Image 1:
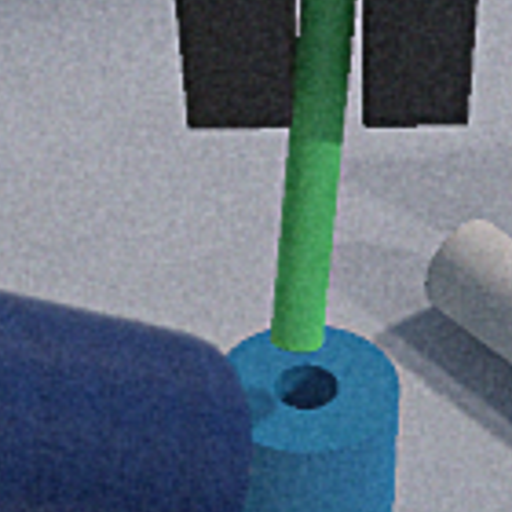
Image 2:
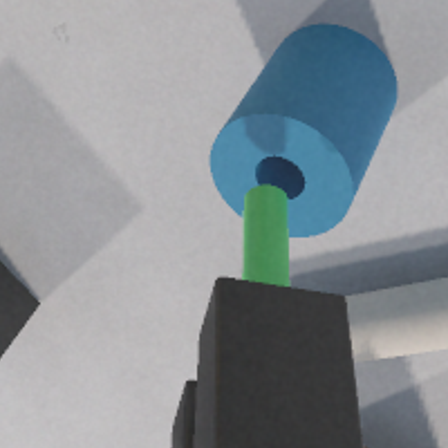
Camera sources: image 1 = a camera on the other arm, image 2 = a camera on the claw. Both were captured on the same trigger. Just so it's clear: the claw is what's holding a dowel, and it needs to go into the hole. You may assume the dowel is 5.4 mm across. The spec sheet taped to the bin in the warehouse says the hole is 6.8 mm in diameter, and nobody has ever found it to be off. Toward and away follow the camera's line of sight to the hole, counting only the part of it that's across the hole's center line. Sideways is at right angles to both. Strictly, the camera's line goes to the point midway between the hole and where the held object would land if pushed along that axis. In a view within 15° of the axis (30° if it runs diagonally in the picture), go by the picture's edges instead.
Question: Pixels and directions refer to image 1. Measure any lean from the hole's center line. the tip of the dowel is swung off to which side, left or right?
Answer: left
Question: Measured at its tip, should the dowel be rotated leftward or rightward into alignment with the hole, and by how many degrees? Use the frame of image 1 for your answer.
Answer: Rightward, 5°
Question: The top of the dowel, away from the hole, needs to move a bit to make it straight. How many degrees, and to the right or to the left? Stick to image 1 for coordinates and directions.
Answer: 5° to the left
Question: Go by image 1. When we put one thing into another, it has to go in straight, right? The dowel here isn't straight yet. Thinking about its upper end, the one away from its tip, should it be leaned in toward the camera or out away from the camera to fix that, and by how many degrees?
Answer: In toward the camera, 21 degrees.
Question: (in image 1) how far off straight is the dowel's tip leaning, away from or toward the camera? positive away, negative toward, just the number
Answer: -21°
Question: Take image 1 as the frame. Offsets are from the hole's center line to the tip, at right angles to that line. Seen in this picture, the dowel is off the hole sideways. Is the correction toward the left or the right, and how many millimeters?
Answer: Toward the right, 1.1 mm
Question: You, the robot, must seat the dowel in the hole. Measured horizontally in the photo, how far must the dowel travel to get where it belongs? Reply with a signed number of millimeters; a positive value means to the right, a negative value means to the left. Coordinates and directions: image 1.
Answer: +1.1 mm
